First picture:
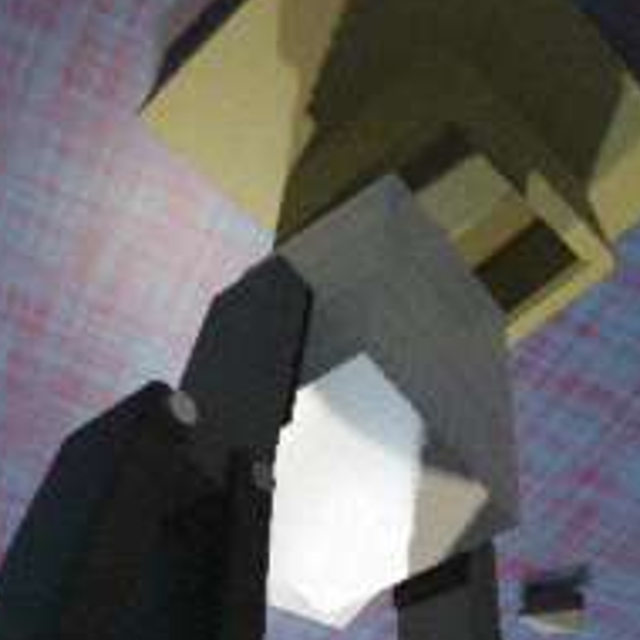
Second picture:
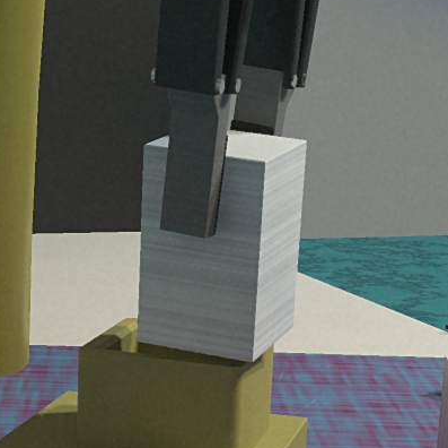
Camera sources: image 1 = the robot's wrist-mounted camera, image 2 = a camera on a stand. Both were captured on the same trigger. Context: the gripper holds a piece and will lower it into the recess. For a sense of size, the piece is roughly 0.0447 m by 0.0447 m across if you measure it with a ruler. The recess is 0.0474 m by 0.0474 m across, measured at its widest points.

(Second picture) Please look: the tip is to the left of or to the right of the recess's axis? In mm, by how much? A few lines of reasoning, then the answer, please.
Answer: Tip at (216, 334), recess at (180, 340)
Gap along the axis ≈ 5.6 mm
Pushed straight in, it lands at (216, 349)
Its miss has a component of 36.2 px right
Scale that way ≈ 2.66 px/mm
Offset = 36.2 / 2.66 = 13.6 mm
=> right, 13.6 mm
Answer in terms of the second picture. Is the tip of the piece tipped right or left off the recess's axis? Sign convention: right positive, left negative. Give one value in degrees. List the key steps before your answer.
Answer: Tip at (216, 334)
50 mm back along its center line: (224, 203)
If it were straight, that would be at (223, 200)
The difference has a component of 0.8 px right
At about 2.77 px/mm, that's 0.8 / 2.77 = 0.3 mm
Its tail end leans asin(0.3 / 50) = 0° that way
=> 0
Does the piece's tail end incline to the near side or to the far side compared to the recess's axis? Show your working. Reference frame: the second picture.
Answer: If it were straight, the piece would be seen about 77° from end-on
It's seen about 71° from end-on
Its tail end leans 77 - 71 = 6° to the near side, so its tip points to the far side
=> near side
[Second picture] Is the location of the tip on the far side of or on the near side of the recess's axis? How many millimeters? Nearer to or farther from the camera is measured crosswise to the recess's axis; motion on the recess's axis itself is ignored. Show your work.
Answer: The second picture: tip at (216, 334), recess at (180, 340)
The first picture: tip at (374, 291), recess at (446, 259)
Let g be the gap along the axis, d the offset away from the second picture's camera, and s the offset to the right in the second picture
s ≈ 13.6 mm
In the second picture it looks 2.7 mm out along the axis: 0.97 g + 0.23 d = 2.7
In the first picture it looks -17.9 mm across the axis (right is positive): 0.76 d - 0.65 s = -17.9
Solving: g = 5.6 mm, d = -11.9 mm
=> near side, 11.9 mm
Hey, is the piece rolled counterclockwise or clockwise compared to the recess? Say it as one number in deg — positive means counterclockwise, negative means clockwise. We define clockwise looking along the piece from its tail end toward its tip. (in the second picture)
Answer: -7
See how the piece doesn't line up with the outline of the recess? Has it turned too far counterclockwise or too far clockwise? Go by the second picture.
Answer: clockwise
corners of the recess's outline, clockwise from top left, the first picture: (305, 258), (454, 129), (582, 262), (438, 371)
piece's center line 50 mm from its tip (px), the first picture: (353, 422)
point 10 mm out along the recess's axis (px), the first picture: (449, 281)
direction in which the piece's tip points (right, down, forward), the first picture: [0.02, -0.54, 0.84]
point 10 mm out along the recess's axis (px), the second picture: (181, 314)
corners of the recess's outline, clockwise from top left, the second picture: (100, 347), (138, 321), (254, 333), (225, 361)
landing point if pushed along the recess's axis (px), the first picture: (373, 279)
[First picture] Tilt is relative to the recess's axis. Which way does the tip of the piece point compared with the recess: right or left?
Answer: Right
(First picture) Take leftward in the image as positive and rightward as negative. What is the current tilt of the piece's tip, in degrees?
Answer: -5°
